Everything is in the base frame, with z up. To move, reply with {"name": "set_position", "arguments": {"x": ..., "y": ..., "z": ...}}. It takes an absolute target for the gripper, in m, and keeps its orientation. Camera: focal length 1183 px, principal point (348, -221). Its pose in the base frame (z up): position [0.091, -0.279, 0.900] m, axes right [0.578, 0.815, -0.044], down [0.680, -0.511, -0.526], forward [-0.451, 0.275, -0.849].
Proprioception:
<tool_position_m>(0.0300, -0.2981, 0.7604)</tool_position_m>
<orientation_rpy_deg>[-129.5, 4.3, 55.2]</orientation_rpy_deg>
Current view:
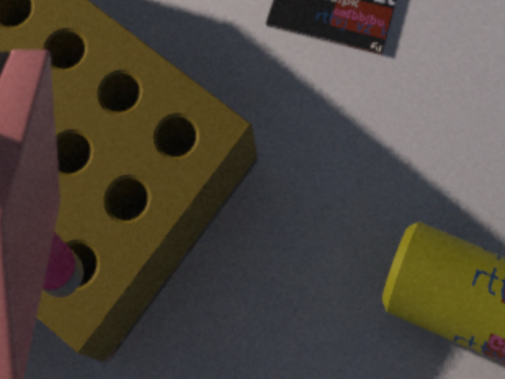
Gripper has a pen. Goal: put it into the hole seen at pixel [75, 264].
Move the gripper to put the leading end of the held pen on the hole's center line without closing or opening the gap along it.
{"name": "set_position", "arguments": {"x": 0.0231, "y": -0.2982, "z": 0.7610}}
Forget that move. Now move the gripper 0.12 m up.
{"name": "set_position", "arguments": {"x": 0.0300, "y": -0.2981, "z": 0.8804}}
